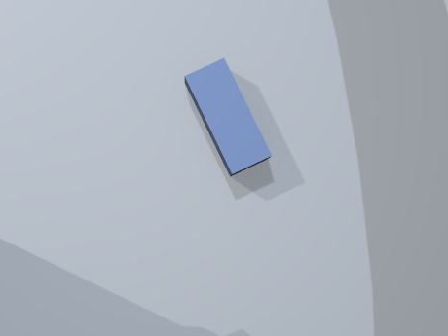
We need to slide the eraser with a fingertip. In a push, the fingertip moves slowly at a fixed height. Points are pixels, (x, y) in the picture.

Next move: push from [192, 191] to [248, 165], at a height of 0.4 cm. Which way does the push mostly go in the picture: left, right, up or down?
right

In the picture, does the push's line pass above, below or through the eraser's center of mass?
Below it

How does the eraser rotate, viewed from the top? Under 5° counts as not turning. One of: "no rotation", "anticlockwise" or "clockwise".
anticlockwise
